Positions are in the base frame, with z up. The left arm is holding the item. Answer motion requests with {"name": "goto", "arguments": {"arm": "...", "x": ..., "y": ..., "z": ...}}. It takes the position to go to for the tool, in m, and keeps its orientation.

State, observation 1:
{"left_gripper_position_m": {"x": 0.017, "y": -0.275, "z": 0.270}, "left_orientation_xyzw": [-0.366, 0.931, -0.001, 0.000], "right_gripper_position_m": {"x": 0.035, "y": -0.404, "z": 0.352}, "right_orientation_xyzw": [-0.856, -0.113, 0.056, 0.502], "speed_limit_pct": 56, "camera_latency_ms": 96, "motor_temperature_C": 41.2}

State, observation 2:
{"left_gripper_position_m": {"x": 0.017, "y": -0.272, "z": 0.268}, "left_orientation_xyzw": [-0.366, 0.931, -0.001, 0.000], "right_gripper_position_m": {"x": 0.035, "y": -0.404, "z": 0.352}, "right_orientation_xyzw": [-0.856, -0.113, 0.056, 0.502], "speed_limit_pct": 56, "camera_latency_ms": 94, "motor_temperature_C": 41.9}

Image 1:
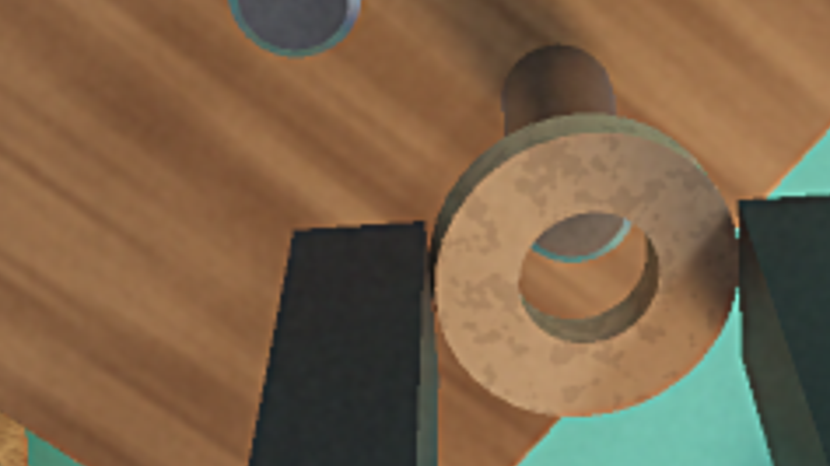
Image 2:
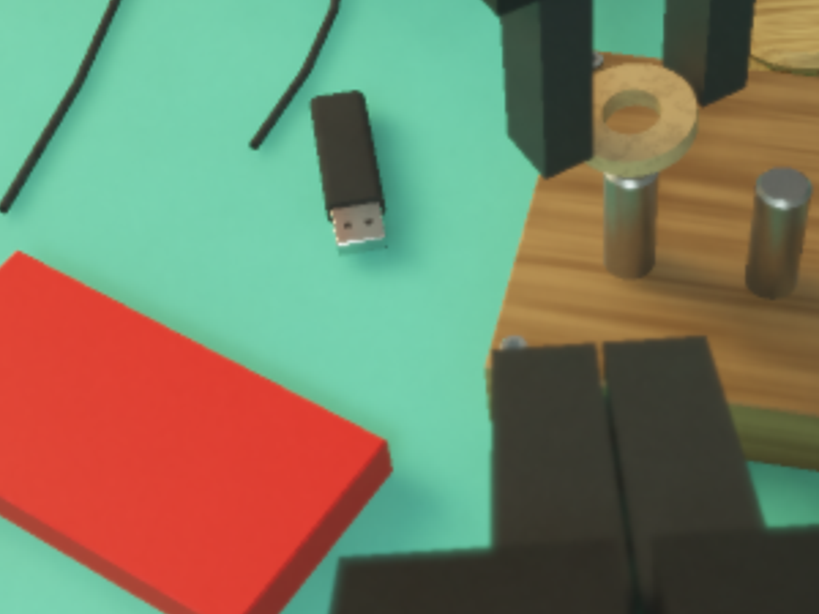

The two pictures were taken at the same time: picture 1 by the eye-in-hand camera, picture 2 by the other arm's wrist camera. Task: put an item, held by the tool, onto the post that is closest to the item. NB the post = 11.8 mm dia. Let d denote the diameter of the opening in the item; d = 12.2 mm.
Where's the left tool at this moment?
{"x": 0.017, "y": -0.272, "z": 0.268}
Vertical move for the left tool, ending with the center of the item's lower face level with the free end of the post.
{"name": "goto", "arguments": {"arm": "left", "x": 0.017, "y": -0.272, "z": 0.257}}
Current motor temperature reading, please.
41.9 C
